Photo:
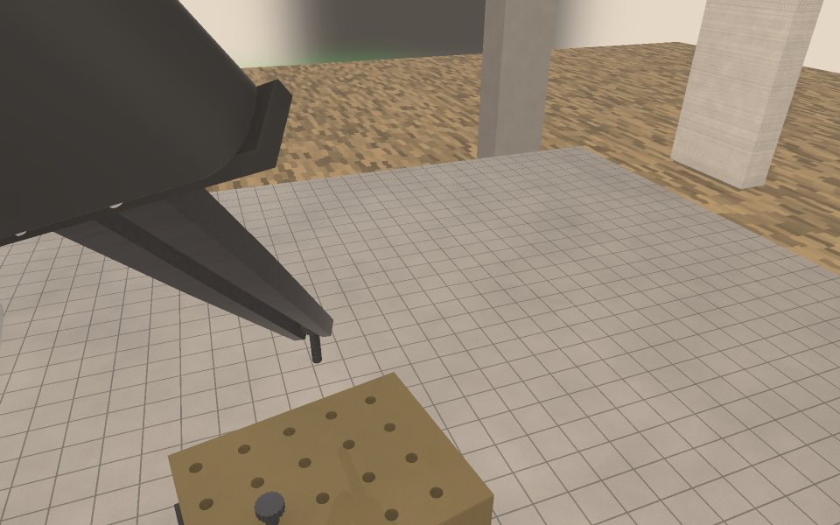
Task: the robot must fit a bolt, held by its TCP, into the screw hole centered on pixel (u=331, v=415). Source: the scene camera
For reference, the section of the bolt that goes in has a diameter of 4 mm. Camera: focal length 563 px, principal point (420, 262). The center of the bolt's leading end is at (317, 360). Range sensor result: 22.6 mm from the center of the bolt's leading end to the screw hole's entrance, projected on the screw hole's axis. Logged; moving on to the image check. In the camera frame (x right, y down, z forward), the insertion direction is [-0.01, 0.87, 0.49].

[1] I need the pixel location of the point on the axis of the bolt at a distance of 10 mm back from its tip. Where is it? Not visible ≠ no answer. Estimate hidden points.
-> (315, 342)

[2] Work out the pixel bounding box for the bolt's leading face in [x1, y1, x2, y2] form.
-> [312, 356, 322, 363]

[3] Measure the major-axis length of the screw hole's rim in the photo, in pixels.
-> 12

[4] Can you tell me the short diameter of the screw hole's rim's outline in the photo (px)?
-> 8

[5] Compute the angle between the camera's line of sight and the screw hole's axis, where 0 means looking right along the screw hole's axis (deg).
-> 46.0

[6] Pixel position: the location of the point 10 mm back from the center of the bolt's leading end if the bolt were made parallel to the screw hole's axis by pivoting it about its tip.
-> (315, 340)

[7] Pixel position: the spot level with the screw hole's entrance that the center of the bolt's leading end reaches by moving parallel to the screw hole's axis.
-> (321, 402)

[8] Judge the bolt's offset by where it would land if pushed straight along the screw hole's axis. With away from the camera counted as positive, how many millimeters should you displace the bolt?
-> -8 mm

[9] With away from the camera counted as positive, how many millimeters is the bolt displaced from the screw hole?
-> 8 mm

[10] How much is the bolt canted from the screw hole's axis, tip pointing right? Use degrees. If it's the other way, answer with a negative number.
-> 0.0

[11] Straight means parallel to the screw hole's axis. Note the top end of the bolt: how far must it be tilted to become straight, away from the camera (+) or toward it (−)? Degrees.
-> 7.8°

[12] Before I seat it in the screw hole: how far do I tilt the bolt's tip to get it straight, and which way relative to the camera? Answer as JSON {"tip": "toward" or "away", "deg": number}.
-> {"tip": "toward", "deg": 7.8}
